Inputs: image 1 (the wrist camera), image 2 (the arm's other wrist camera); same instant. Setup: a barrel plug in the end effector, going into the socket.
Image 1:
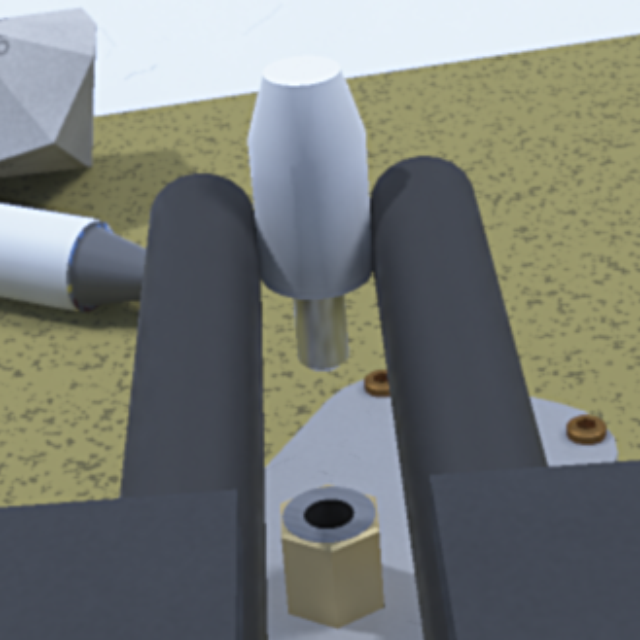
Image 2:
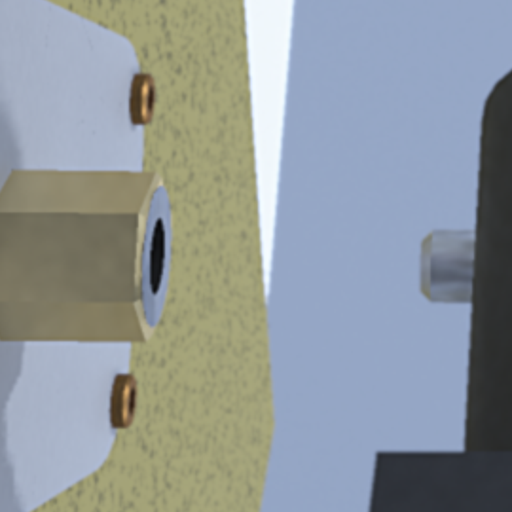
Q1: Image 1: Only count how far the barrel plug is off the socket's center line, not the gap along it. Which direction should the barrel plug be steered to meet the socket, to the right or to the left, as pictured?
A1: It should be steered to the left.
